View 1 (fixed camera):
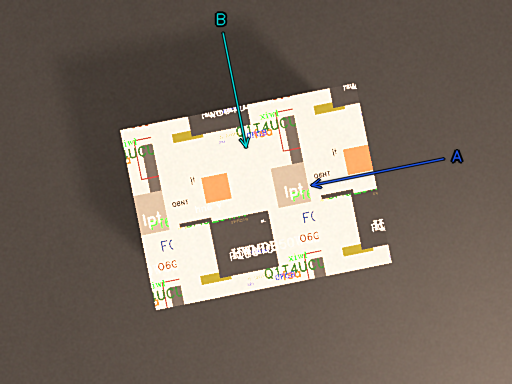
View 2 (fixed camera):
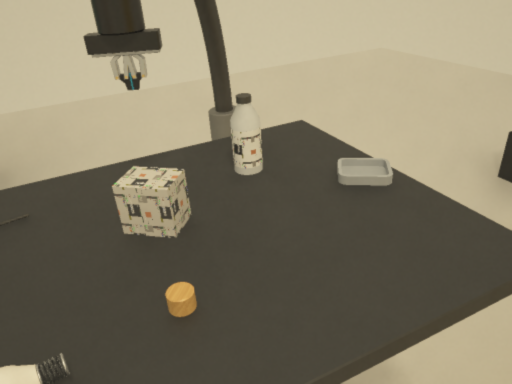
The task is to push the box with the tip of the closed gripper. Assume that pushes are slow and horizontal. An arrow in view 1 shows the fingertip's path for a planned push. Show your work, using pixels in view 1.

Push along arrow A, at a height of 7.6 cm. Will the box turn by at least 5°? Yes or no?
Center of mass: (255, 196)
Path: (443, 158) to (312, 185)
The line of the push goes through the center of mass.
That leaves almost no lever to turn it.
Answer: No
